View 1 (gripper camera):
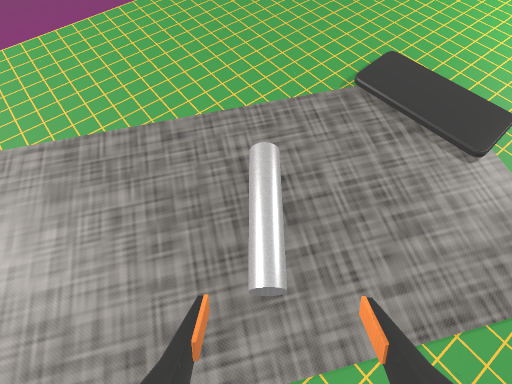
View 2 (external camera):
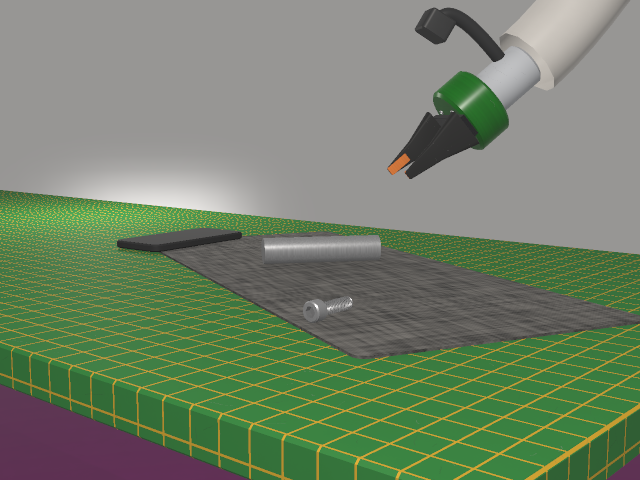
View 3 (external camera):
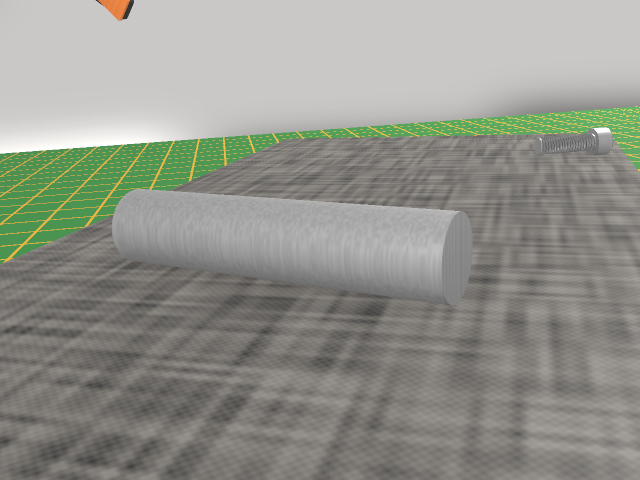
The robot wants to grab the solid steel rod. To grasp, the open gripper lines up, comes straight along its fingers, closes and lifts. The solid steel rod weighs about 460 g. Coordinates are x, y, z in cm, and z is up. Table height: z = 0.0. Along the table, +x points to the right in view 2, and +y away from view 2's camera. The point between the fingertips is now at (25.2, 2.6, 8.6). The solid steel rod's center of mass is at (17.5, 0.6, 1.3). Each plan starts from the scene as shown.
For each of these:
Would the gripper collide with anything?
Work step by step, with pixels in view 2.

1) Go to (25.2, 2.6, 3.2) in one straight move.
Path of the gripper's tip: (398, 173) to (397, 227)
Height above the table: 8.6 cm to 3.2 cm
Nothing is in the way.
Answer: No

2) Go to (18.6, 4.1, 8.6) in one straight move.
Path of the gripper's tip: (398, 173) to (332, 173)
Height above the table: 8.6 cm to 8.6 cm
Nothing is in the way.
Answer: No

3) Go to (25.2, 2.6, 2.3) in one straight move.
Path of the gripper's tip: (398, 173) to (397, 236)
Height above the table: 8.6 cm to 2.3 cm
Nothing is in the way.
Answer: No
